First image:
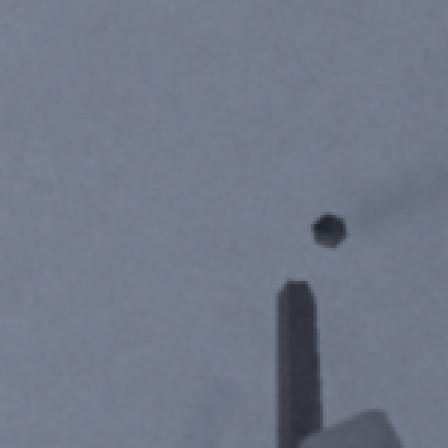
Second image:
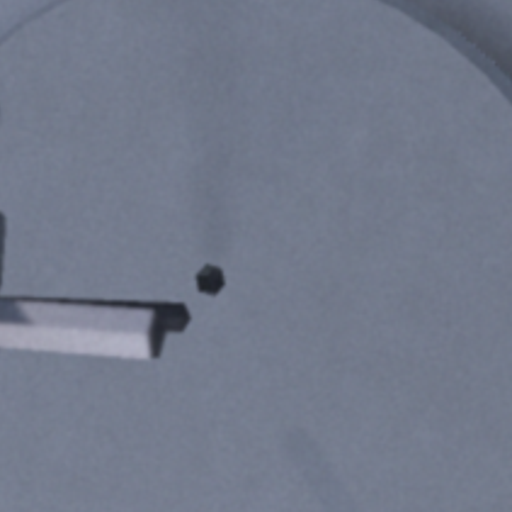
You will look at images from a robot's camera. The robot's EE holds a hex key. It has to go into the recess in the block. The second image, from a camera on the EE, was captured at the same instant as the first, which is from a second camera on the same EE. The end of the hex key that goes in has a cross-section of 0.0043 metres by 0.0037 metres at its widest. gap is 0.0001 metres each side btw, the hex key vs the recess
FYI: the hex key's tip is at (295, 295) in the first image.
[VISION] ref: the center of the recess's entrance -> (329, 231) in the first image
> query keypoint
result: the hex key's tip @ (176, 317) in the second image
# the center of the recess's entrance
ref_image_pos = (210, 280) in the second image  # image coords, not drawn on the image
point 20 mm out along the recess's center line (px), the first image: (329, 289)
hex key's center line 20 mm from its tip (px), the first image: (297, 363)
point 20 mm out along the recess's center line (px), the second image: (154, 280)
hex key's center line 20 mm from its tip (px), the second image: (113, 316)
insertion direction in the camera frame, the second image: [0.36, 0.06, 0.93]
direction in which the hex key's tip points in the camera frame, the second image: [0.35, 0.09, 0.93]
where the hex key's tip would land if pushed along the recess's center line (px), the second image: (215, 314)
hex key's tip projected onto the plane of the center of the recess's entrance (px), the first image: (298, 253)
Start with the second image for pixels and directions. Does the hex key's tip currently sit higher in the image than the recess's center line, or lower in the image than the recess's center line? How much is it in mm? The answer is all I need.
5 mm lower
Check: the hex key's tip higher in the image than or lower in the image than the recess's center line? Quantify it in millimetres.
5 mm lower
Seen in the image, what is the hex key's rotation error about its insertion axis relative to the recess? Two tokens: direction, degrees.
anticlockwise 13
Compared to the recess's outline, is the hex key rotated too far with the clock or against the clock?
against
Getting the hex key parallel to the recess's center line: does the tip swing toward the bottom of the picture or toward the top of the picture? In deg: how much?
2 degrees up
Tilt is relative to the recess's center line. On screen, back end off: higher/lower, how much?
Higher, 2°
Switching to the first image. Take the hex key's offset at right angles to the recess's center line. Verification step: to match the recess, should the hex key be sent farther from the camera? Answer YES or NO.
NO
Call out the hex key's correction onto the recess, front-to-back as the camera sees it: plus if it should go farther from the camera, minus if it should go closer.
-3 mm
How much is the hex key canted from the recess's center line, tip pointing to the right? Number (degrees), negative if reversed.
-2
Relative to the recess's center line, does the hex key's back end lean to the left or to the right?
right
